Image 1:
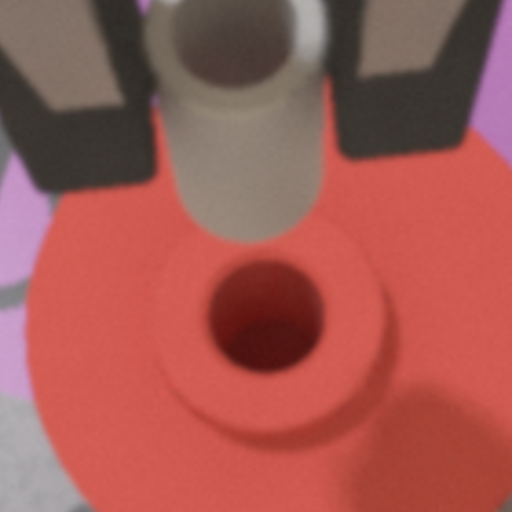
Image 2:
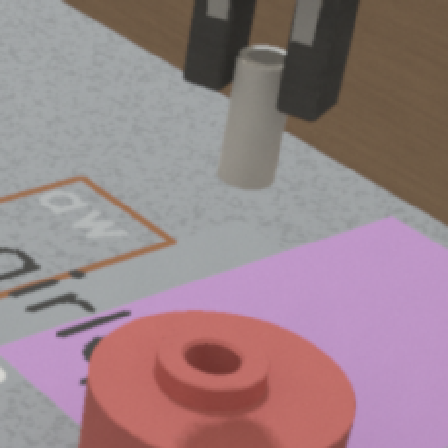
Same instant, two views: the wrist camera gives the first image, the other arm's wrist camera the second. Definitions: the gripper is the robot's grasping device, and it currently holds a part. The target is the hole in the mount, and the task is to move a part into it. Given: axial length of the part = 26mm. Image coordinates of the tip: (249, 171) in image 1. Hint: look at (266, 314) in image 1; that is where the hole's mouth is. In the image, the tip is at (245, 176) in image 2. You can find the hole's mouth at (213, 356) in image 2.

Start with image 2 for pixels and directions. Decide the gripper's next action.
It's lined up and straight, so push it straight in.
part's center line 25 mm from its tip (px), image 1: (234, 32)
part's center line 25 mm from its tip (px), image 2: (267, 59)
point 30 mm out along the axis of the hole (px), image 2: (235, 238)
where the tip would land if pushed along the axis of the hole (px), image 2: (211, 356)
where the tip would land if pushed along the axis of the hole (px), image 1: (264, 316)

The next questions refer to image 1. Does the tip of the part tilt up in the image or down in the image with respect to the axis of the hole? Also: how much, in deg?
0 degrees

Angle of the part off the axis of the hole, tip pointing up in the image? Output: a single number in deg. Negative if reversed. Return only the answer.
0
